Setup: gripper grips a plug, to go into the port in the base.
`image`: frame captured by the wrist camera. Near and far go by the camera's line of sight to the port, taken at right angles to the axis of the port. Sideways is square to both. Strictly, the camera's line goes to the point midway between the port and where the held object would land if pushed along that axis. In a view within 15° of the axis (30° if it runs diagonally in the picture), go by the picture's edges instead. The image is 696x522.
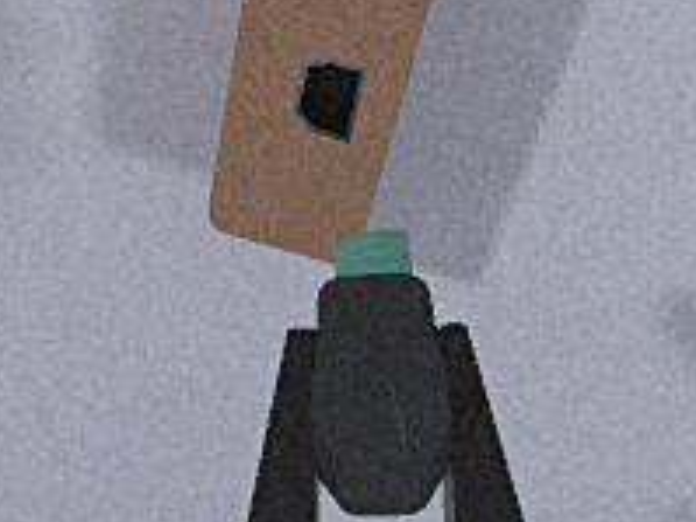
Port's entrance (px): (328, 97)
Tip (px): (371, 268)
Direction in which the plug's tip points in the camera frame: [-0.03, -0.62, 0.79]

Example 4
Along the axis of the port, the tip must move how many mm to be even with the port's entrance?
Unclear when looking along the axis: roughly 51 to 69 mm. A look from the side would help.
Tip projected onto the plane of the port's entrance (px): (394, 156)
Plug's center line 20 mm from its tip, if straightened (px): (358, 332)

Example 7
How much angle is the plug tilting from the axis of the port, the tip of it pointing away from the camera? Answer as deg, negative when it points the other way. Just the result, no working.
-4

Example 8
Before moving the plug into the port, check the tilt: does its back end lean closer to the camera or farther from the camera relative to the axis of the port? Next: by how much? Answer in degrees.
4° farther

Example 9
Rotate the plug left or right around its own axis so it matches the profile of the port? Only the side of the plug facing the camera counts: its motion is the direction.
Right

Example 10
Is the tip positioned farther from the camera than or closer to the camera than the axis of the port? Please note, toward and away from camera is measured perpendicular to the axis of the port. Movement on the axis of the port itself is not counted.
Farther

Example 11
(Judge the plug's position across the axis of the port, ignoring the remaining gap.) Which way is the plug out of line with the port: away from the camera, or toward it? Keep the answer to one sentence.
It is out of line away from the camera.
